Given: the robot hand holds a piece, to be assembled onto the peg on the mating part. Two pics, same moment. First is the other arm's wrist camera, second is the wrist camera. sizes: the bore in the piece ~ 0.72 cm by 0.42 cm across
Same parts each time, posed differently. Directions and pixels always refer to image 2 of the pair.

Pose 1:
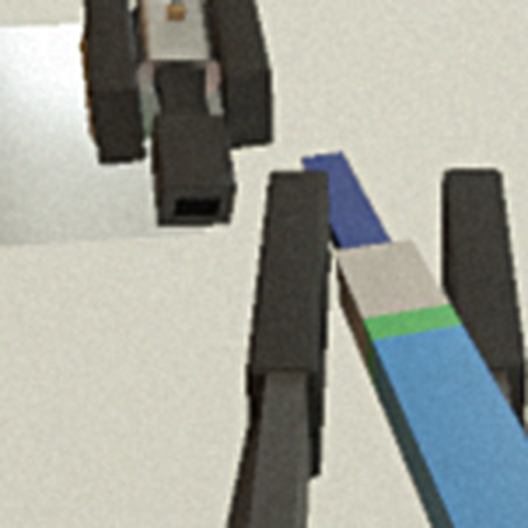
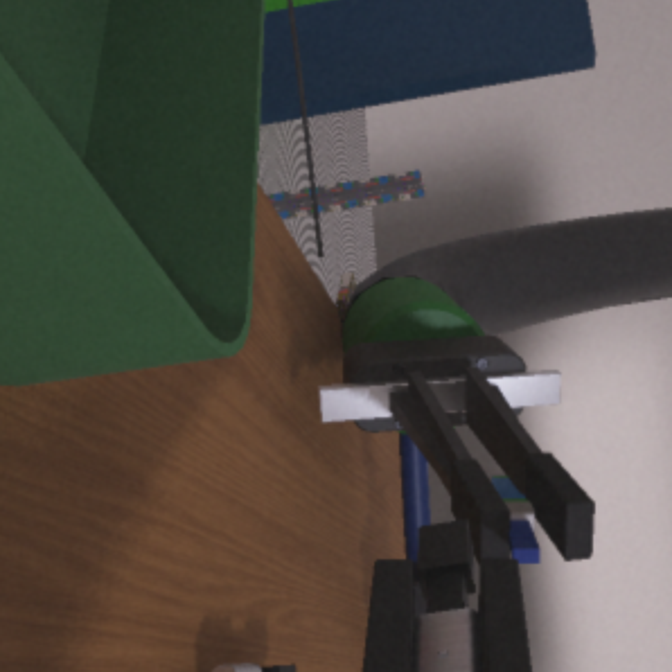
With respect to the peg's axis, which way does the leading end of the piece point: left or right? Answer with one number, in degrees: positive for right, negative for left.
-1
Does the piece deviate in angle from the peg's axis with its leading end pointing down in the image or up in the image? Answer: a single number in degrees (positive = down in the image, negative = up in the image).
-23
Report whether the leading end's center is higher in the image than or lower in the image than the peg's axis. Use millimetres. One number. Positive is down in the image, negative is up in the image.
-5.7
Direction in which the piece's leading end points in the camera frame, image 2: [0.00, -0.48, 0.88]

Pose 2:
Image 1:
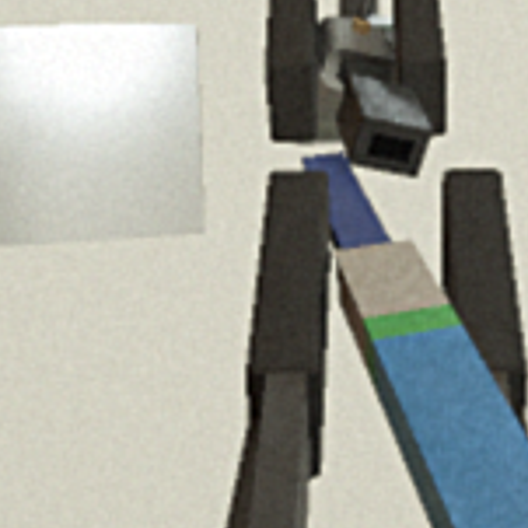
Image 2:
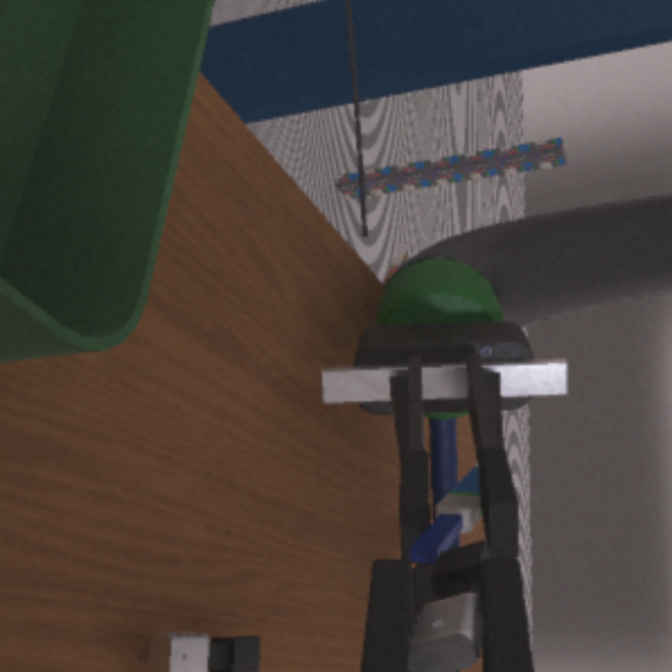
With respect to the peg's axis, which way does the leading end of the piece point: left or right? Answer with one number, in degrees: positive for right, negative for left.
-4
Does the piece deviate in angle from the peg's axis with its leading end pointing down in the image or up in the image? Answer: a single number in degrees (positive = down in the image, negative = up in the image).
-4
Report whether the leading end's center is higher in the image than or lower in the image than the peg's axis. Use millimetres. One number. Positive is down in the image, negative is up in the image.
0.9
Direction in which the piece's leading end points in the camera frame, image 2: [0.13, -0.21, 0.97]
